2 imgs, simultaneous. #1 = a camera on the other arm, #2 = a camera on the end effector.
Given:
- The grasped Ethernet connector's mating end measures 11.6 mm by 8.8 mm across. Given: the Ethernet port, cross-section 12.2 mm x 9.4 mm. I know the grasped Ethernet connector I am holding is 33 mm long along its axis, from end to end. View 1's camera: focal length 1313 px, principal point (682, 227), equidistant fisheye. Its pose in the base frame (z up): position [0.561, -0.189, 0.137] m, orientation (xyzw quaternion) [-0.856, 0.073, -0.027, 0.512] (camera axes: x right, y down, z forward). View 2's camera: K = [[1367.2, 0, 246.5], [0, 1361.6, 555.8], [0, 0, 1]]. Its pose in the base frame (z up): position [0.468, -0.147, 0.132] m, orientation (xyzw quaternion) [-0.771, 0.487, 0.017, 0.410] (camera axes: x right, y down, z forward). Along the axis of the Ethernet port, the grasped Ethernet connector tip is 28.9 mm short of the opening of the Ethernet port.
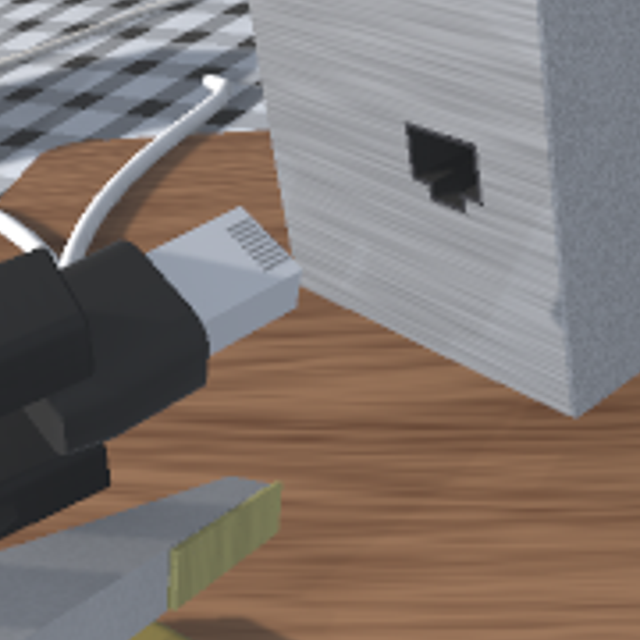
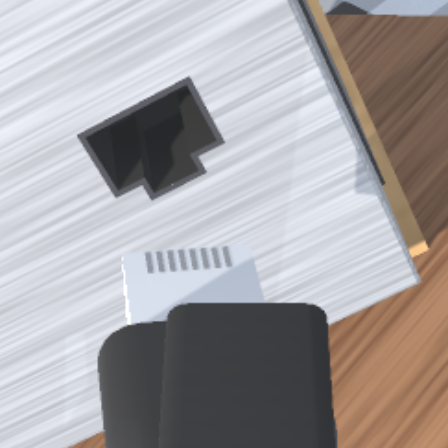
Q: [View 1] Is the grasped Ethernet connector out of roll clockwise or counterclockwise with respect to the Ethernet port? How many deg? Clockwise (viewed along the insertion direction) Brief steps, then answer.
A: Across its leading end, its midline runs from (240, 224) to (300, 288)
Matched to the Ethernet port, that would run from (241, 242) to (300, 270)
So it's rolled about 25° clockwise
So: 25° clockwise
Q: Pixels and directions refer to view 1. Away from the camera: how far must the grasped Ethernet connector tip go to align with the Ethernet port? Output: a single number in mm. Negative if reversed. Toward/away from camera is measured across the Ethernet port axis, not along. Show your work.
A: View 1: leading end at (269, 256), Ethernet port at (443, 162)
View 2: leading end at (186, 278), Ethernet port at (151, 138)
Let g be the gap along the axis, d the offset away from view 1's camera, and s the offset downward in view 1
s ≈ 0.6 mm
In view 1 it looks 22.8 mm out along the axis: 0.81 g + 0.59 d = 22.8
In view 2 it looks 1.1 mm across the axis (right is positive): -0.64 d + 0.77 s = 1.1
Solving: g = 28.9 mm, d = -1.0 mm
So: 1.0
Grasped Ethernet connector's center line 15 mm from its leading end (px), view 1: (164, 311)
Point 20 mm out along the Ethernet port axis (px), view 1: (322, 223)
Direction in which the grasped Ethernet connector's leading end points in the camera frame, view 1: [0.60, -0.39, 0.70]
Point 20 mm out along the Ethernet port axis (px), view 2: (167, 234)
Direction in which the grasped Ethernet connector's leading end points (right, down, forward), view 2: [-0.13, -0.68, 0.72]
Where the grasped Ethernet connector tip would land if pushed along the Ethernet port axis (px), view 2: (160, 134)
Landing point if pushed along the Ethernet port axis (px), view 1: (448, 164)
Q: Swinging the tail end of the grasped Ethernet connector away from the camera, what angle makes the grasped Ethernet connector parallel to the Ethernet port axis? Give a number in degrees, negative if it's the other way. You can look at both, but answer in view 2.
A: 0
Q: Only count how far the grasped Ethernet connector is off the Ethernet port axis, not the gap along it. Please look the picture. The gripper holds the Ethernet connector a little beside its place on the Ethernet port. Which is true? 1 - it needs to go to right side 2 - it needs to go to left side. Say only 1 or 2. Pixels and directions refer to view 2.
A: 2
